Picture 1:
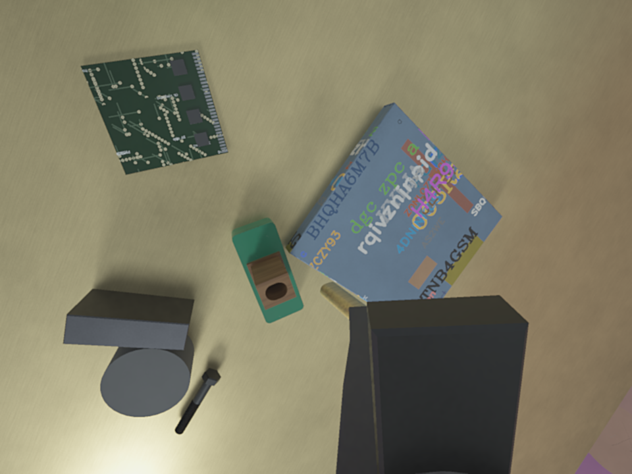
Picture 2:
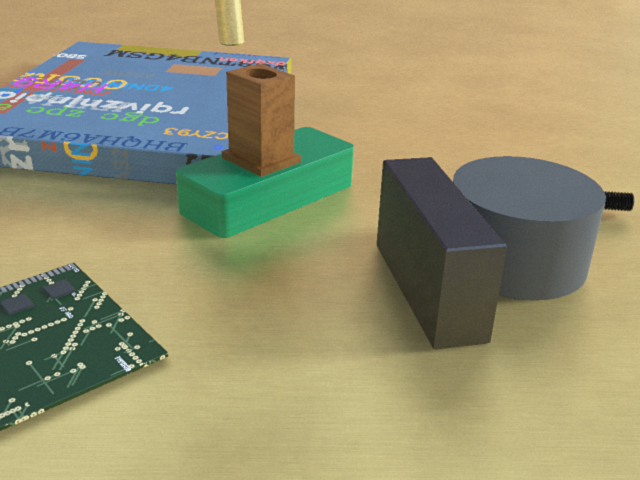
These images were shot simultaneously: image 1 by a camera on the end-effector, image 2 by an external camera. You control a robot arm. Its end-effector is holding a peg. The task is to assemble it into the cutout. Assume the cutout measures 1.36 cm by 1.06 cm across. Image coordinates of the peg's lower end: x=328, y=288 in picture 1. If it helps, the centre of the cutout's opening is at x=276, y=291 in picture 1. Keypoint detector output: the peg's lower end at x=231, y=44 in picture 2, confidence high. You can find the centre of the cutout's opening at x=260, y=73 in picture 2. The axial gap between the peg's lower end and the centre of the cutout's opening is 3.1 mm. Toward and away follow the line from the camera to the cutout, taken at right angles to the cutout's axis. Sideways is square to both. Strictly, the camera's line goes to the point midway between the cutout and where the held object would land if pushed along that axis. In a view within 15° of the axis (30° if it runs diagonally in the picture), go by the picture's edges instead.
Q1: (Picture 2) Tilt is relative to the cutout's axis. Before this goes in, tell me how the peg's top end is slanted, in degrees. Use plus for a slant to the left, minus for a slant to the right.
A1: +4°

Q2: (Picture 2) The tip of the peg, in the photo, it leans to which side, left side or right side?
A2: right

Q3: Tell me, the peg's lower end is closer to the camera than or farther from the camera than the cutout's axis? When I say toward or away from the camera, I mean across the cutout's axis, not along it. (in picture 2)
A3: Farther

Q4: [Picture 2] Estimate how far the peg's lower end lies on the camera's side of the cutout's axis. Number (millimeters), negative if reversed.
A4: -30

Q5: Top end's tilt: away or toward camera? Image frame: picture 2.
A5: away

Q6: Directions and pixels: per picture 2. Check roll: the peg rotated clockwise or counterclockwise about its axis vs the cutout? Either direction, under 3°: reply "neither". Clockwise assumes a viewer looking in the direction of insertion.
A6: Clockwise

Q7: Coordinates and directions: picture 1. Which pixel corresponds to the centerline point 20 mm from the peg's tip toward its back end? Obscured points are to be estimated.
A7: x=344, y=301

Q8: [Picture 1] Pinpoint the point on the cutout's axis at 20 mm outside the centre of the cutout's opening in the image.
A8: x=282, y=307

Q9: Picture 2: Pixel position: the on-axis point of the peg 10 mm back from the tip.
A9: x=229, y=19

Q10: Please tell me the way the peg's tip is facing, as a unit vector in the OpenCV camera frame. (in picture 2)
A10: [0.06, 0.91, 0.40]

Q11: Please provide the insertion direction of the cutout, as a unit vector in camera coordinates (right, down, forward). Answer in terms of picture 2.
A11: [-0.03, 0.87, 0.49]

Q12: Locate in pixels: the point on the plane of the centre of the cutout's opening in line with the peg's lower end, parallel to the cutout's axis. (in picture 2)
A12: x=232, y=51

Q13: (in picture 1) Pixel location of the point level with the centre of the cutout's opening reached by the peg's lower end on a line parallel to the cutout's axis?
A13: x=326, y=286
